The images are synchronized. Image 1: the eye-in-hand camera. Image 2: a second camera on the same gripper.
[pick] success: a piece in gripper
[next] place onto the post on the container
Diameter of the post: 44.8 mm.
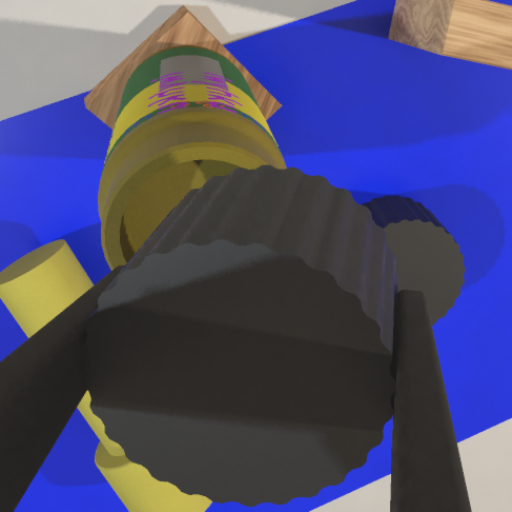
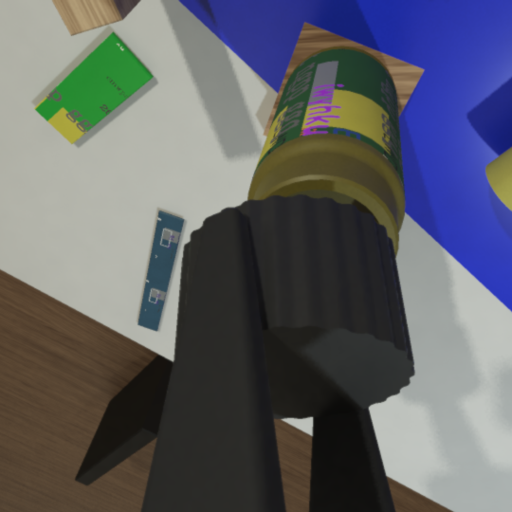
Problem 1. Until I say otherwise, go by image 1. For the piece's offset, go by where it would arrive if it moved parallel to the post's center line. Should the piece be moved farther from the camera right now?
No
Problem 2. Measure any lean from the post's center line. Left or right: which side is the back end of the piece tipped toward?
Left
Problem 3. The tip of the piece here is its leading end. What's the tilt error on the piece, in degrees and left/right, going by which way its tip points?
20° right
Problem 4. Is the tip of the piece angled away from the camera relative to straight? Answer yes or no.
yes
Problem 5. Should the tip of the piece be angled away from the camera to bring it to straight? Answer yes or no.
no
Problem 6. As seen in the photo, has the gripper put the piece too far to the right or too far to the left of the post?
It has put it too far to the right.
